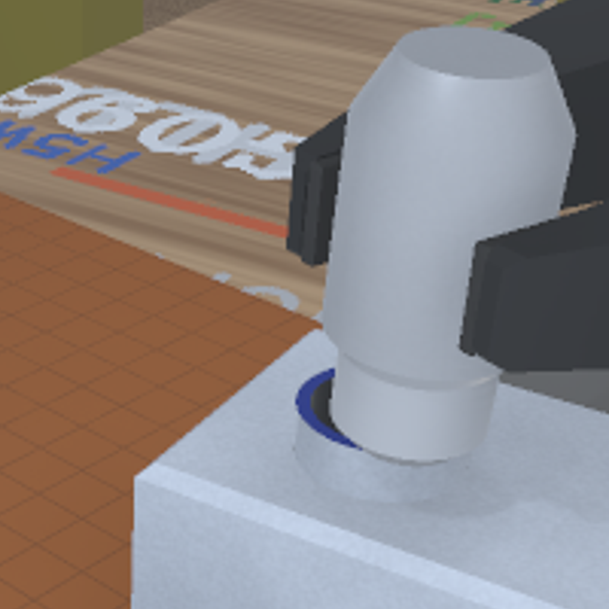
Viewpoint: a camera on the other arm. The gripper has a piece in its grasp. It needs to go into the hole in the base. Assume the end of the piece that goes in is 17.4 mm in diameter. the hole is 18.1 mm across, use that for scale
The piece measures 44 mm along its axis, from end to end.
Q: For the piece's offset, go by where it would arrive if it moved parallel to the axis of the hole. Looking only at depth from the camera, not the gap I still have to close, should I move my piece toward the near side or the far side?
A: Toward the far side.

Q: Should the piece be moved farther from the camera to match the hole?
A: Yes

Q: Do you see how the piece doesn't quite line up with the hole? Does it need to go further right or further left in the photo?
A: It needs to go further left.

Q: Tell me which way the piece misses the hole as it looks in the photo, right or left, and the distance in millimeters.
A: Right, 2.5 millimeters

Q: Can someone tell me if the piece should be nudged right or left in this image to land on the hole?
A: It should be nudged left.

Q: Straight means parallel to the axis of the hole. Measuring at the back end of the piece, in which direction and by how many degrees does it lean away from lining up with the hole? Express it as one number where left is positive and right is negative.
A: -2°

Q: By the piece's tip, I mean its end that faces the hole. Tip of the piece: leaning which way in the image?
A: Left

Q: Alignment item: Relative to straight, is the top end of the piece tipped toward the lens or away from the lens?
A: The top end is tipped 2° toward the lens.

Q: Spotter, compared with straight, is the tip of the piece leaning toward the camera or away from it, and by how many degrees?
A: Away from the camera, 2°

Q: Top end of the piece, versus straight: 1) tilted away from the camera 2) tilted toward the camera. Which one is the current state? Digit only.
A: 2
